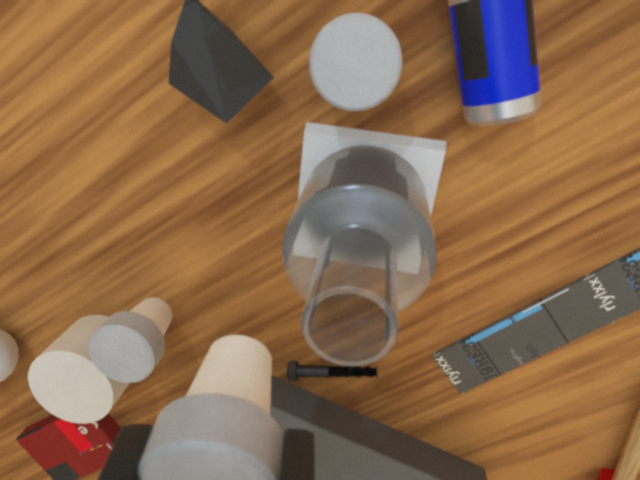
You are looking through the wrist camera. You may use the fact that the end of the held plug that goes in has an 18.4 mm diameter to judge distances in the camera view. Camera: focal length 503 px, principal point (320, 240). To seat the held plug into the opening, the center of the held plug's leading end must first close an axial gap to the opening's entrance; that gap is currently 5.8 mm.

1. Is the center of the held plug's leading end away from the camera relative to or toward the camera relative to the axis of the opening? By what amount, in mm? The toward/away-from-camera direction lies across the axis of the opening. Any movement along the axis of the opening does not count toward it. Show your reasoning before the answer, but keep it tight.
Tip at (240, 358), opening at (349, 328)
Gap along the axis ≈ 5.8 mm
Pushed straight in, it lands at (246, 342)
Its miss has a component of 40.3 px away from the camera
Scale that way ≈ 3.35 px/mm
Offset = 40.3 / 3.35 = 12.0 mm
=> Away, 12.0 mm
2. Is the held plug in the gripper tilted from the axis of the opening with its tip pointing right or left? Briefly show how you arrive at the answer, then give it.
Tip at (240, 358)
20 mm back along its center line: (221, 432)
If it were straight, that would be at (213, 422)
The difference has a component of 9.1 px right
At about 4.98 px/mm, that's 9.1 / 4.98 = 1.8 mm
Its rear end leans asin(1.8 / 20) = 5° that way, so its tip points left
=> Left
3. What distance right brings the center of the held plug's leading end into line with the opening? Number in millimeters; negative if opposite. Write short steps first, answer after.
Tip at (240, 358), opening at (349, 328)
Gap along the axis ≈ 5.8 mm
Pushed straight in, it lands at (246, 342)
Its miss has a component of 95.1 px left
Scale that way ≈ 4.17 px/mm
Offset = 95.1 / 4.17 = 22.8 mm
=> 22.8
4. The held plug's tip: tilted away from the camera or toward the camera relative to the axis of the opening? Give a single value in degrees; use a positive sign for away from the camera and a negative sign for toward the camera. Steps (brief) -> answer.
Tip at (240, 358)
20 mm back along its center line: (221, 432)
If it were straight, that would be at (213, 422)
The difference has a component of 7.7 px away from the camera
At about 3.51 px/mm, that's 7.7 / 3.51 = 2.2 mm
Its rear end leans asin(2.2 / 20) = 6° that way, so its tip points toward the camera
=> -6
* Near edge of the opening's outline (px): (360, 295)
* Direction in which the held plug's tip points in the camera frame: [0.06, -0.55, 0.83]
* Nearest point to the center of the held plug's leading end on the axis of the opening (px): (347, 344)
